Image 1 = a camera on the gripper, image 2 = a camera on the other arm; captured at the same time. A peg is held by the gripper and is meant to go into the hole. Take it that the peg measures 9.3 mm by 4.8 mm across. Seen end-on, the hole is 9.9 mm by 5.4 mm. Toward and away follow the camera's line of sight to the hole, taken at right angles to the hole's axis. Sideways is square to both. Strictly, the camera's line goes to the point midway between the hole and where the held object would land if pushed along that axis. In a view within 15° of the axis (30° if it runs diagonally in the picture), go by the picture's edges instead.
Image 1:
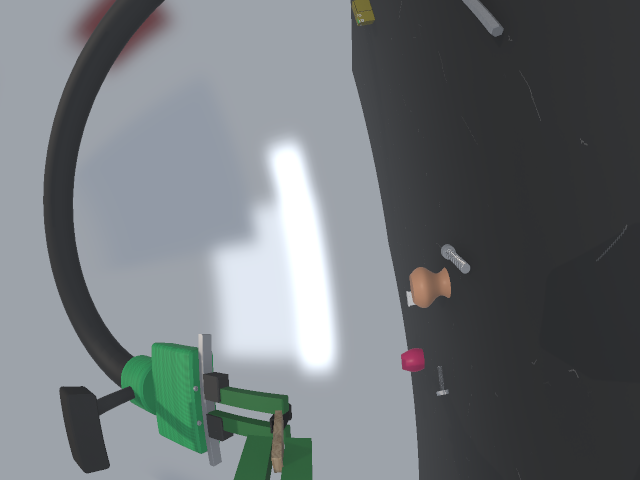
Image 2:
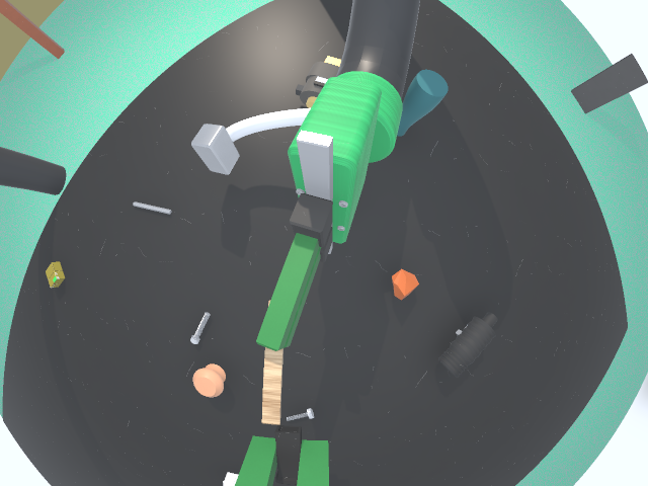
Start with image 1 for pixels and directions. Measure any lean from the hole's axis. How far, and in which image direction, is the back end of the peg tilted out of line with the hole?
11° to the right
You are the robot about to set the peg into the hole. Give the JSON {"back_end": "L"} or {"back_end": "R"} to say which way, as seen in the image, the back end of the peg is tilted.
{"back_end": "R"}
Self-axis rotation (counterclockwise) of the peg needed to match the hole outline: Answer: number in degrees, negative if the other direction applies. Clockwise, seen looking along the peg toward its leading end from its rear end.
-4
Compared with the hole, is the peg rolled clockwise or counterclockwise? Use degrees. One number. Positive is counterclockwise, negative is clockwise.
4
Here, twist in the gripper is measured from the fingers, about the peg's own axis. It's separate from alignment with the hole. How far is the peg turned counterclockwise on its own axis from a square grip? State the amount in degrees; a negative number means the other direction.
5
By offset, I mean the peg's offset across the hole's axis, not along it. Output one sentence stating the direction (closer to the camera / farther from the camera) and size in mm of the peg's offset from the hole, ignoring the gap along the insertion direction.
The peg is 10.0 mm closer to the camera.
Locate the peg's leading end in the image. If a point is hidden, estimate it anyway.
[279, 415]
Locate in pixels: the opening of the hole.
[275, 426]
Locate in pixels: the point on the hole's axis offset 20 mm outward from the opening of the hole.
[268, 437]
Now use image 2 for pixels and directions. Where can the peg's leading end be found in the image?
[271, 423]
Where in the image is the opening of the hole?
[288, 429]
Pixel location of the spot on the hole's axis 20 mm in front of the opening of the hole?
[287, 395]
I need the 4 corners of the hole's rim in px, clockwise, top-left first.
[279, 426], [298, 427], [297, 432], [278, 430]
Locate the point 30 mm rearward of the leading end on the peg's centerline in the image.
[273, 370]
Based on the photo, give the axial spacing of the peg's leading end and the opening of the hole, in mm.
0.9 mm
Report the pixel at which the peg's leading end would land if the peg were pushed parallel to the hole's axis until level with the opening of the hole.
[271, 424]
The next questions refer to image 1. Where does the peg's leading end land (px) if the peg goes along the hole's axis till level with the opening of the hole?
[279, 415]
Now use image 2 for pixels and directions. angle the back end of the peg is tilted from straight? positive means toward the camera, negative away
-11°
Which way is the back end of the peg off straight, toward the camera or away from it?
Away from the camera, by 11°.
